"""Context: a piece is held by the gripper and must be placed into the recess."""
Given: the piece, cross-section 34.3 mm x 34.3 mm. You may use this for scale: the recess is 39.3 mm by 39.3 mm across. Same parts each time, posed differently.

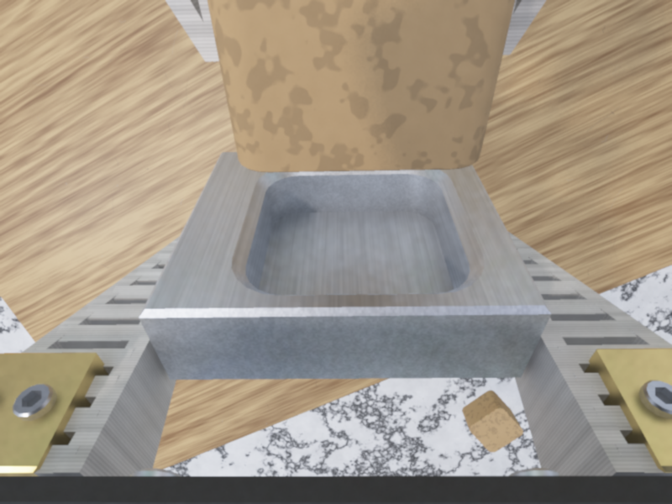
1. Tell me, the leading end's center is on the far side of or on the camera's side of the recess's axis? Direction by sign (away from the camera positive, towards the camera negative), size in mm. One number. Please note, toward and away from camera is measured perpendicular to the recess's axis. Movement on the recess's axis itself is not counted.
0.0
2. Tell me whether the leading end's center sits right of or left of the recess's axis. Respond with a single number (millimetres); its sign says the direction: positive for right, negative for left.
0.0
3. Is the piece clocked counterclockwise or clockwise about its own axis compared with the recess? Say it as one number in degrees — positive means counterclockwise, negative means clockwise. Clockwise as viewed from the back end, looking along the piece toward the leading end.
0
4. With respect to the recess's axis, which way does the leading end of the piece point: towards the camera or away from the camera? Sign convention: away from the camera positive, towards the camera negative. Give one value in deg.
0

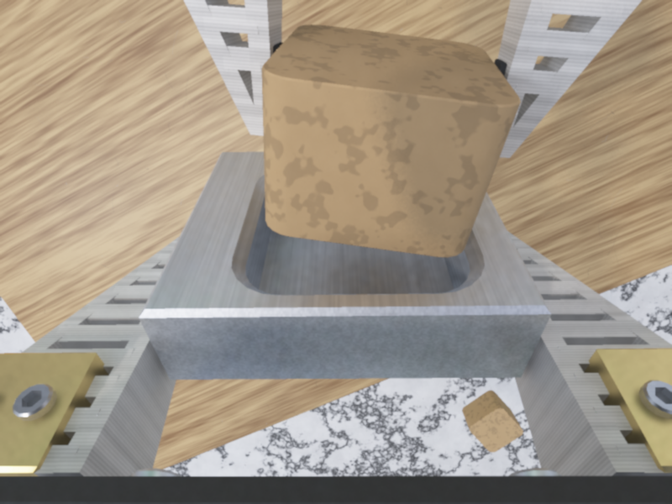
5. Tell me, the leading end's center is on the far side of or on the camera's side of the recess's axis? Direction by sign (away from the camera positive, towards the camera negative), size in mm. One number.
2.2
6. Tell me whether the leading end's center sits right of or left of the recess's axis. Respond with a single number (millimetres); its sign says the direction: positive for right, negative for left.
2.5
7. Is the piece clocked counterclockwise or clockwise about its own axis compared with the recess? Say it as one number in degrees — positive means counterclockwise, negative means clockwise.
-6
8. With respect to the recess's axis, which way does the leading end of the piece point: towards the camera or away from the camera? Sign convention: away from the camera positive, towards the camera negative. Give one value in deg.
-1
